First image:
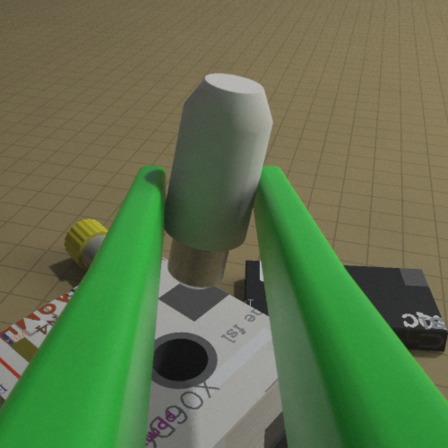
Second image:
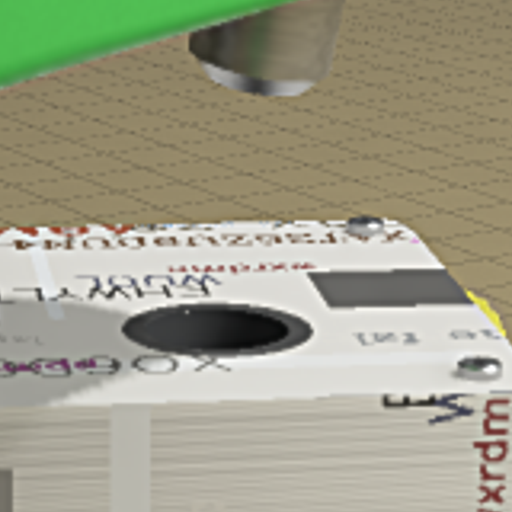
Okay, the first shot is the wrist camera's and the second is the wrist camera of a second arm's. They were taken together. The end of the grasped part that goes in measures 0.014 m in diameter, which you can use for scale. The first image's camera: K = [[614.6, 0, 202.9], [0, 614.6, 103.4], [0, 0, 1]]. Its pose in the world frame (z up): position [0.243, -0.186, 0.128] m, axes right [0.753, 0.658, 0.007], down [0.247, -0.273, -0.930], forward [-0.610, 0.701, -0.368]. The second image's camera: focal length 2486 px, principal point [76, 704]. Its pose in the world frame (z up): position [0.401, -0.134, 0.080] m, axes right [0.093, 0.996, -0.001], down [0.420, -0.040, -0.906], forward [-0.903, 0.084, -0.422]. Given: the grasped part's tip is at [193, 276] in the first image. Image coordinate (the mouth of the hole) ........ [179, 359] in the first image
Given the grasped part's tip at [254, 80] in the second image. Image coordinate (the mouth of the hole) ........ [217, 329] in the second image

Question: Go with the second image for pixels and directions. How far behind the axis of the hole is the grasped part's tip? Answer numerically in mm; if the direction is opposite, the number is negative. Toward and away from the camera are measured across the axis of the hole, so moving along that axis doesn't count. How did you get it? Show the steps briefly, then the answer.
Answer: The second image: tip at [254, 80], hole at [217, 329]
The first image: tip at [193, 276], hole at [179, 359]
Let g be the gap along the axis, d the offset away from the second image's camera, and s the offset to the right in the second image
s ≈ 3.1 mm
In the second image it looks 24.0 mm out along the axis: 0.96 g + 0.28 d = 24.0
In the first image it looks 3.6 mm across the axis (right is positive): -0.61 d + 0.79 s = 3.6
Solving: g = 25.6 mm, d = -1.9 mm
Answer: -1.9
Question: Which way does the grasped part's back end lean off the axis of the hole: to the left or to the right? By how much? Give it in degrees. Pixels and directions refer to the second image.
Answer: 9° right
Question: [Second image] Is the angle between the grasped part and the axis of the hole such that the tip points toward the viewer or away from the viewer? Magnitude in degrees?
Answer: 4° away
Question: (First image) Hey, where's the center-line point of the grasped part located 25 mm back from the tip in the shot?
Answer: [212, 186]
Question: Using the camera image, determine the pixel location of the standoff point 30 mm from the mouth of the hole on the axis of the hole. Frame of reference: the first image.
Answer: [179, 262]
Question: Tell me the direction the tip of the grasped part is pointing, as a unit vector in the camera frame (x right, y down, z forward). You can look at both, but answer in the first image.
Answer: [-0.18, 0.93, 0.32]
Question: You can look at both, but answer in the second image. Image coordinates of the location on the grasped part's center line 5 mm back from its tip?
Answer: [264, 29]
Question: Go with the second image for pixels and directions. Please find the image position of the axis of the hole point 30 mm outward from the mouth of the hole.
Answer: [224, 29]
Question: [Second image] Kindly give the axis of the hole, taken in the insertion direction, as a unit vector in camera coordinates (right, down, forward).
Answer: [0.00, 0.91, 0.42]
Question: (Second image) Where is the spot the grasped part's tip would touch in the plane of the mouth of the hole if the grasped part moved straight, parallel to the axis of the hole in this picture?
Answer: [247, 335]
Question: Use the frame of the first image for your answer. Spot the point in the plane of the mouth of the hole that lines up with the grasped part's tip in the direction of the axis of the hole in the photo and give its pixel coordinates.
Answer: [193, 357]
